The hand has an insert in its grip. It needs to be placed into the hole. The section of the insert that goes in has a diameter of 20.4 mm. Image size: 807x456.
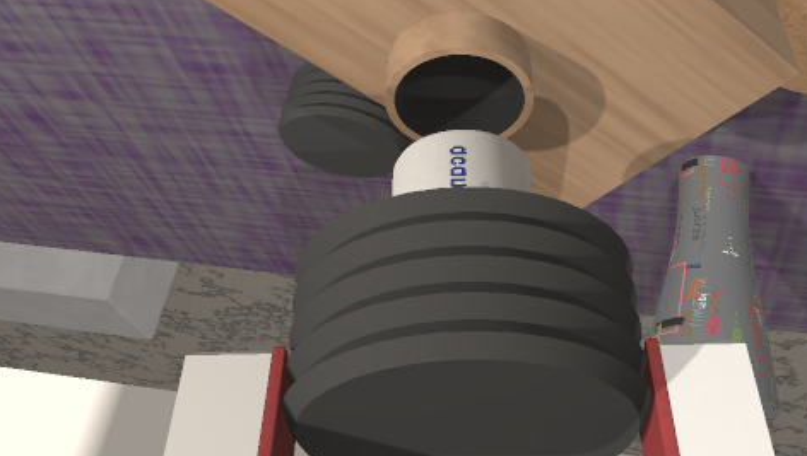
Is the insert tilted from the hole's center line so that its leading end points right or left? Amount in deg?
0°
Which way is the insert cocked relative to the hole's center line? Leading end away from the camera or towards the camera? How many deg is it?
4° towards
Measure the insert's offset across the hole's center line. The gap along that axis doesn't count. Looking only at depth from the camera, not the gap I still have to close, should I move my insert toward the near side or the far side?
Toward the far side.
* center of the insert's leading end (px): [462, 169]
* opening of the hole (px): [459, 101]
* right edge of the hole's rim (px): [524, 100]
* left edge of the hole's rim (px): [394, 102]
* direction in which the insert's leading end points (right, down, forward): [-0.02, -0.75, 0.66]
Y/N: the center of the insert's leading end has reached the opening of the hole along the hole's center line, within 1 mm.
no
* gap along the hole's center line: 16.1 mm
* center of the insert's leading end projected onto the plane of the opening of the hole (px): [460, 91]
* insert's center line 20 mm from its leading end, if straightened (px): [464, 285]
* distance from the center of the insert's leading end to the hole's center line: 2.3 mm
